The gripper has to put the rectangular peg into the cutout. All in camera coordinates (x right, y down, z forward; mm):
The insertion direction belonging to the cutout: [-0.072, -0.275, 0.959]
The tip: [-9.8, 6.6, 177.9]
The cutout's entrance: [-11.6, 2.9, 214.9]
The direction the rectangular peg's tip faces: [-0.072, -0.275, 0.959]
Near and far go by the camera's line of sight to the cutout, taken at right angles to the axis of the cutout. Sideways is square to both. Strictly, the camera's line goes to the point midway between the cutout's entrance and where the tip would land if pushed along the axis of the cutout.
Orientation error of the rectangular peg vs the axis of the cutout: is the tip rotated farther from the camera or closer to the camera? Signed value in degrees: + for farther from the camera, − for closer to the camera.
0
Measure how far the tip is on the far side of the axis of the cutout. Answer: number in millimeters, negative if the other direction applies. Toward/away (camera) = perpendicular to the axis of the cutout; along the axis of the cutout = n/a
-6.7
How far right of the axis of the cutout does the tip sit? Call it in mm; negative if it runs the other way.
-0.5
